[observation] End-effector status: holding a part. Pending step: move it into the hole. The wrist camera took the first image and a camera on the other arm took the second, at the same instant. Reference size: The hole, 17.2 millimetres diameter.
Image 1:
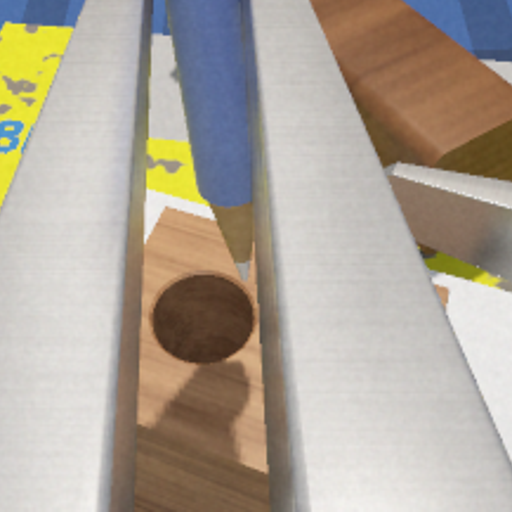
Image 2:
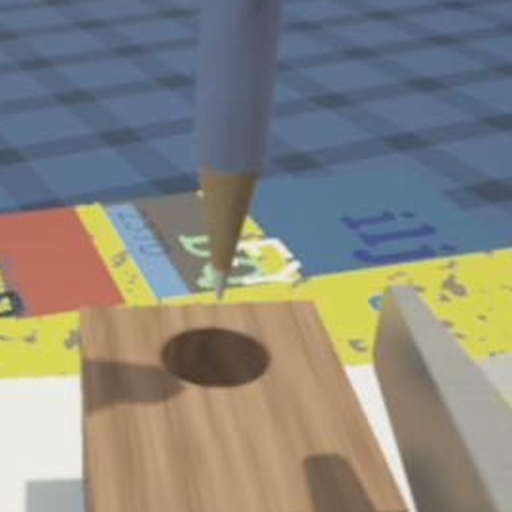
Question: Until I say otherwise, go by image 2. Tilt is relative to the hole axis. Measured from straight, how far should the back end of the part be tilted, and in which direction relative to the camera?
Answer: 5°, toward the camera
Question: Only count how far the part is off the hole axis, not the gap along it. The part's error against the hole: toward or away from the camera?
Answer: Toward
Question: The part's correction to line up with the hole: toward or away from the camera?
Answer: Away
